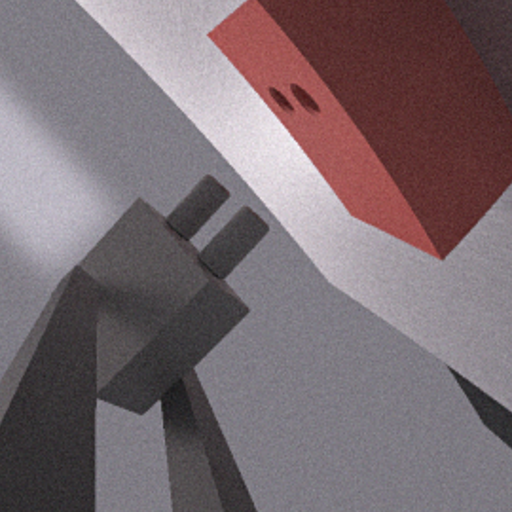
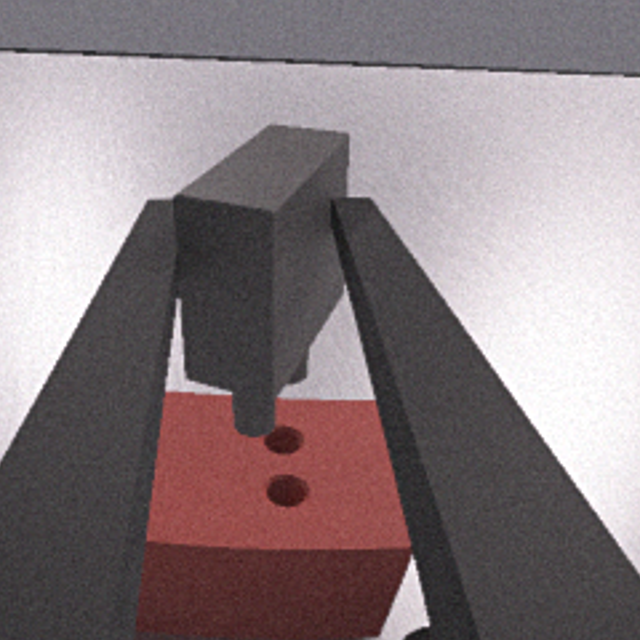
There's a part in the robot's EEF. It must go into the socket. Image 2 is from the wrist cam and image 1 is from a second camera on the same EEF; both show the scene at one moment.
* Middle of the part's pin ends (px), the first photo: (237, 198)
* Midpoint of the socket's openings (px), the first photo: (293, 101)
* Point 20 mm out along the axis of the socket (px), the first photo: (234, 154)
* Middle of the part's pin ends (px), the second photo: (272, 399)
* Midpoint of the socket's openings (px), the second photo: (284, 464)
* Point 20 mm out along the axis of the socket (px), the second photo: (295, 398)
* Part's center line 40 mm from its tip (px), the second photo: (271, 215)
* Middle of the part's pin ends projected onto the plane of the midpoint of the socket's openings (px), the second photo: (258, 491)
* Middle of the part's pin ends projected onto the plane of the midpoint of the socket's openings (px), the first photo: (322, 121)

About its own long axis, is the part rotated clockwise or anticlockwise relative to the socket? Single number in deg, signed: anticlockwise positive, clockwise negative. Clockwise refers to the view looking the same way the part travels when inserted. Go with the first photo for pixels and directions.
-25

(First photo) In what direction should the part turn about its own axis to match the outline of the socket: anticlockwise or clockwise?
Anticlockwise

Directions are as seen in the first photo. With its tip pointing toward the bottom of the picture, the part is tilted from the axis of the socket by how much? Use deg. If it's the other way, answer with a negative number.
-6

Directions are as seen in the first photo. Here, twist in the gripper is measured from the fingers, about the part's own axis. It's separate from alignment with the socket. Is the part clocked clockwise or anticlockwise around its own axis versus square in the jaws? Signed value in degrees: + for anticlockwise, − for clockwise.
-25

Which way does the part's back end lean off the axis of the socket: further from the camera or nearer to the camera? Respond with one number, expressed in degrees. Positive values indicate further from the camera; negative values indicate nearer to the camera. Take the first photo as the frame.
+2

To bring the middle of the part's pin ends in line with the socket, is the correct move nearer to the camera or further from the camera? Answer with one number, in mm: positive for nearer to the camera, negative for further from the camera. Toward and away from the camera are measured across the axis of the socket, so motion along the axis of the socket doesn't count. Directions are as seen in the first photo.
-7.0
